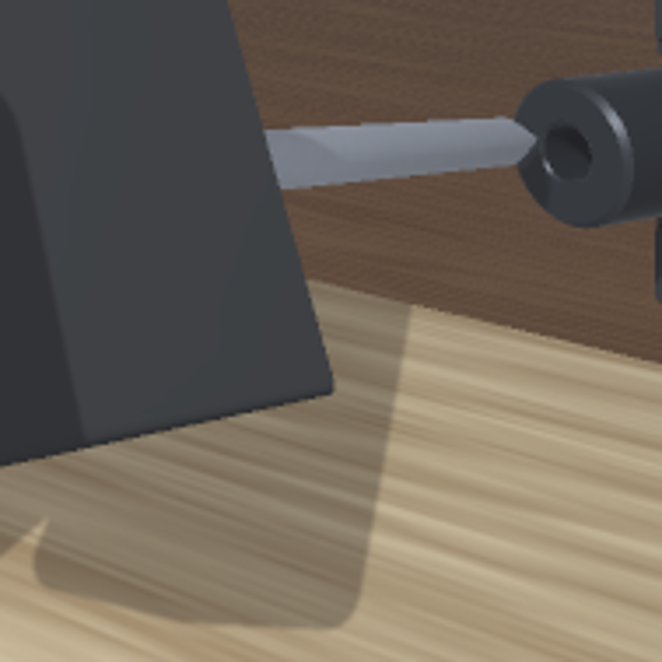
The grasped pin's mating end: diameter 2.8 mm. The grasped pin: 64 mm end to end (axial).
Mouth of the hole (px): (565, 153)
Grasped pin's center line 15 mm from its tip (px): (417, 148)
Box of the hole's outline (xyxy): [542, 124, 589, 182]
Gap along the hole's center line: 1.5 mm
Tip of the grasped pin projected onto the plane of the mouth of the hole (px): (551, 136)
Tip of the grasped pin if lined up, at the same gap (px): (547, 156)
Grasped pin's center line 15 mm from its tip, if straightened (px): (341, 164)
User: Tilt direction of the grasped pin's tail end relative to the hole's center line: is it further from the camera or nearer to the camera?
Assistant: Nearer
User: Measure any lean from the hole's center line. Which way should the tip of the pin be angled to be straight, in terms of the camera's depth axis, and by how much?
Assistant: Toward the camera, 21°
